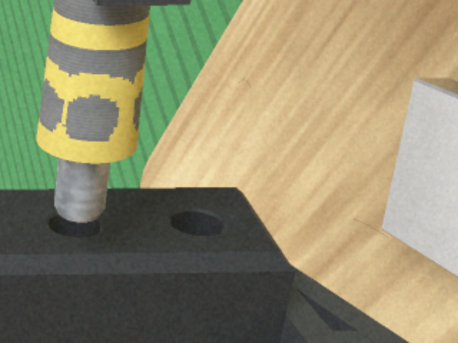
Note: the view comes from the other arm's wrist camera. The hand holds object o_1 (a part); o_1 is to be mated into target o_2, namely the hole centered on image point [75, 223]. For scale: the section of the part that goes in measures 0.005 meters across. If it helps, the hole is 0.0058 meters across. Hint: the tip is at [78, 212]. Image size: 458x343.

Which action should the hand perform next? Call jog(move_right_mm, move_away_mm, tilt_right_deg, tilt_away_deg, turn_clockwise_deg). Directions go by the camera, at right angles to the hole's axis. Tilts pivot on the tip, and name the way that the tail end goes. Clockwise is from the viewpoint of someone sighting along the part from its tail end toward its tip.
jog(-0.2, 8.4, 0, 0, 0)
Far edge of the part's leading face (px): [79, 202]
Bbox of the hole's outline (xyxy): [48, 210, 101, 236]
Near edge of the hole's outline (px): [73, 235]
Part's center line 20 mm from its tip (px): [99, 21]
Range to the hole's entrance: 13.4 cm
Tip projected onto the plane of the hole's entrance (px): [73, 262]
